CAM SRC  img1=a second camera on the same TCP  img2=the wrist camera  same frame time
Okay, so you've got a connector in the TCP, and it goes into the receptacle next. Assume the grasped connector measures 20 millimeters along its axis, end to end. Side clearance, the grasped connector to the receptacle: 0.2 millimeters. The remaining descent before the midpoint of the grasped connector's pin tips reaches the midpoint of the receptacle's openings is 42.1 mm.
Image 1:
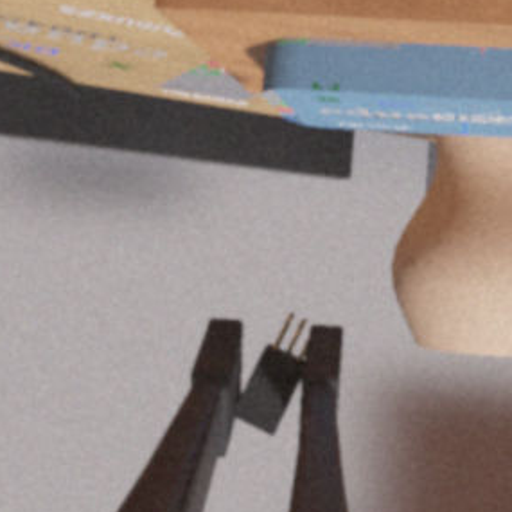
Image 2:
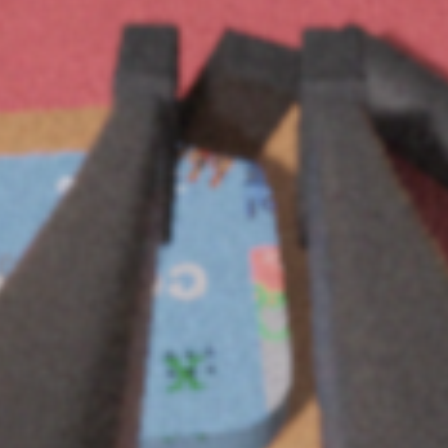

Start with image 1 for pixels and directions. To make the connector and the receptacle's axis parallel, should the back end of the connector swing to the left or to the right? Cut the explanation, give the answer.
right
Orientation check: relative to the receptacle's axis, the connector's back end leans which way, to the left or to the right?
left
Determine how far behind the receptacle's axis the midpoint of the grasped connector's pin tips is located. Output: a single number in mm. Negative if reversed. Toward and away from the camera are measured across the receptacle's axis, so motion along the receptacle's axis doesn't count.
-0.6
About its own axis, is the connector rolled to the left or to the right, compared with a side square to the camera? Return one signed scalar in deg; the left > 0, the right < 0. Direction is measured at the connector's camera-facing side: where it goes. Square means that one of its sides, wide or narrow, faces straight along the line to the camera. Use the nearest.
2
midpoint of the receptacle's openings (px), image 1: [324, 100]
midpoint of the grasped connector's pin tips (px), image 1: [304, 319]
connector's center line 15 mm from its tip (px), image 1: [267, 395]
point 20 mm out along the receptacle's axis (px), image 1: [315, 202]
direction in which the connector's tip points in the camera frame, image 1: [0.43, -0.89, 0.17]
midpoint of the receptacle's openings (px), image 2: [191, 361]
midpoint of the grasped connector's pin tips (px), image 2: [191, 169]
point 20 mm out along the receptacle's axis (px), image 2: [191, 275]
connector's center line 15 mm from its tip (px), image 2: [244, 89]
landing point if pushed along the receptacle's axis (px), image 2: [192, 365]
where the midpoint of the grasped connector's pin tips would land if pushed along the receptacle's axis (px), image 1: [323, 100]
